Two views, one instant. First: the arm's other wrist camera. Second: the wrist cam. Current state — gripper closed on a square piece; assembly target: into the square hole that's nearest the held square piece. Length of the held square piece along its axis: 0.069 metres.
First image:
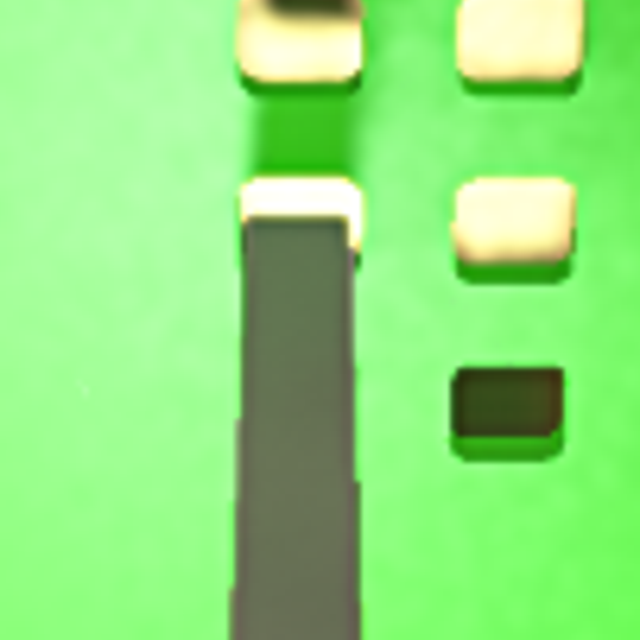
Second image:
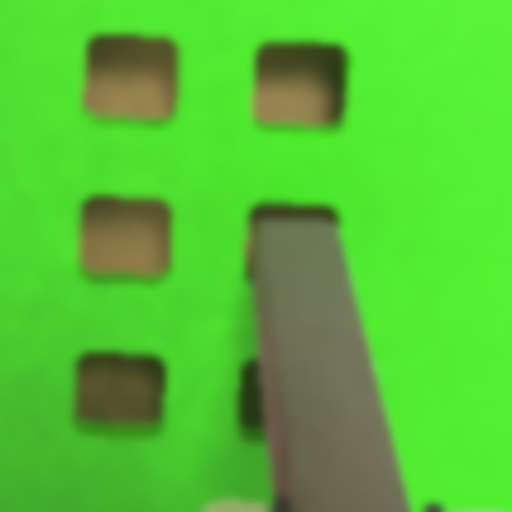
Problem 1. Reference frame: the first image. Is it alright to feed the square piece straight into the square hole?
Yes. It's lined up and straight, so guide it straight in.
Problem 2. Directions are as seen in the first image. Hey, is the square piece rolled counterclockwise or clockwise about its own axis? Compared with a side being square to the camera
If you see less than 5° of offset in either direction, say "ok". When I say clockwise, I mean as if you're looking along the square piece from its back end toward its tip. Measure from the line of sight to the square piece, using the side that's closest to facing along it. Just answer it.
ok
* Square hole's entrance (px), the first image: (299, 233)
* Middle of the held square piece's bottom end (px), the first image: (297, 259)
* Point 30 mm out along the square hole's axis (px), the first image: (298, 494)
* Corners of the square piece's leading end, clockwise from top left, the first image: (243, 212), (352, 212), (351, 304), (243, 304)
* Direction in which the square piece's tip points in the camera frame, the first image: [-0.02, -0.39, 0.92]
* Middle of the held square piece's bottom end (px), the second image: (295, 260)
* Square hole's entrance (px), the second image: (292, 247)
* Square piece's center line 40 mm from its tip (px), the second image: (333, 474)
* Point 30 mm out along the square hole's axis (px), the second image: (316, 389)
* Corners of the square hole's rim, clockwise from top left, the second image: (247, 200), (342, 204), (337, 293), (242, 289)
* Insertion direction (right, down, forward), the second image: [0.02, -0.18, 0.98]
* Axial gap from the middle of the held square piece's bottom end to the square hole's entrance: 3 mm
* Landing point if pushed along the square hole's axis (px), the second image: (293, 247)
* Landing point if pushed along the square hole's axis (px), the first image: (297, 233)
